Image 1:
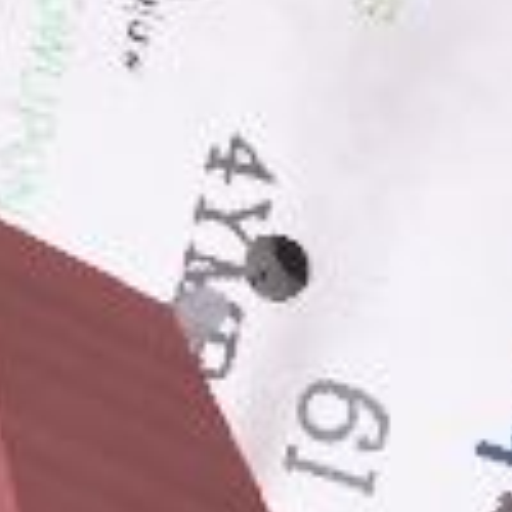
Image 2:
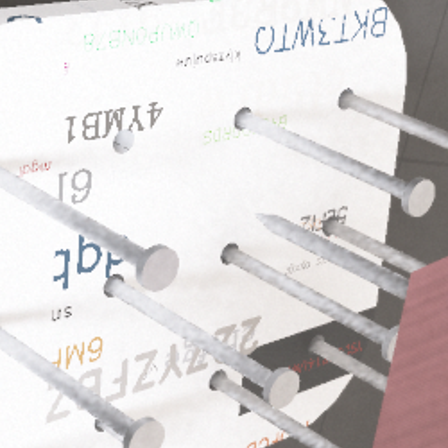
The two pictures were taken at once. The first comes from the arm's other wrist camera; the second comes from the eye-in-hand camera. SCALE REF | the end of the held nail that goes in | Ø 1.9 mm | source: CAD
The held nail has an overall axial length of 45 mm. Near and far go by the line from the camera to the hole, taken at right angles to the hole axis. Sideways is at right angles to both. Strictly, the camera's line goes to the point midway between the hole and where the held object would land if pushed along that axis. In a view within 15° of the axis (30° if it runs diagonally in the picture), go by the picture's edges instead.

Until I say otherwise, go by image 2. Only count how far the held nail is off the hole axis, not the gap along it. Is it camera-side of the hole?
No.

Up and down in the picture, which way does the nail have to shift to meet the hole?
Up

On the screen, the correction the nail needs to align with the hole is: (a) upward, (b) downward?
(a) upward
